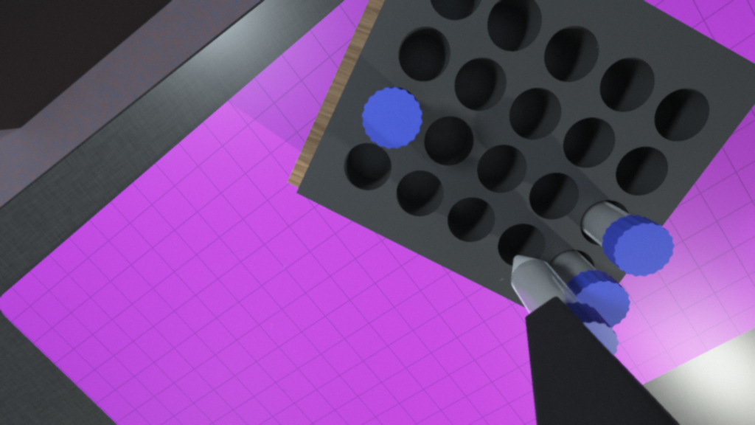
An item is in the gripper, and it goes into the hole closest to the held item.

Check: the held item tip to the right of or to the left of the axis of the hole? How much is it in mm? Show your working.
Leading end at [518, 259], hole at [521, 245]
Gap along the axis ≈ 7.1 mm
Pushed straight in, it lands at [513, 251]
Its miss has a component of 7.1 px to the left
Scale that way ≈ 2.8 px/mm
Offset = 7.1 / 2.8 = 2.5 mm
=> Left, 2.5 mm
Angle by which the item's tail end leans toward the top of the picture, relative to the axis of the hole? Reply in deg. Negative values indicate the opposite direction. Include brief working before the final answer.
Leading end at [518, 259]
20 mm back along its center line: [541, 290]
If it were straight, that would be at [534, 284]
The difference has a component of 6.4 px toward the bottom of the picture
At about 3.0 px/mm, that's 6.4 / 3.0 = 2.1 mm
Its tail end leans asin(2.1 / 20) = 6° that way, so its leading end points toward the top of the picture
=> -6
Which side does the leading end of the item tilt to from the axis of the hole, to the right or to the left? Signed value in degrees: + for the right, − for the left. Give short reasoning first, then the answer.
Leading end at [518, 259]
20 mm back along its center line: [541, 290]
If it were straight, that would be at [534, 284]
The difference has a component of 8.0 px to the right
At about 3.34 px/mm, that's 8.0 / 3.34 = 2.4 mm
Its tail end leans asin(2.4 / 20) = 7° that way, so its leading end points to the left
=> -7
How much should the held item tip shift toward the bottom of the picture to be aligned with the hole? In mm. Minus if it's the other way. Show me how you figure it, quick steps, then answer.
Leading end at [518, 259], hole at [521, 245]
Gap along the axis ≈ 7.1 mm
Pushed straight in, it lands at [513, 251]
Its miss has a component of 6.3 px toward the bottom of the picture
Scale that way ≈ 2.58 px/mm
Offset = 6.3 / 2.58 = 2.4 mm
=> -2.4
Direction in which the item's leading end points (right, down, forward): [-0.05, -0.38, 0.92]
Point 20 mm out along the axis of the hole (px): [537, 268]
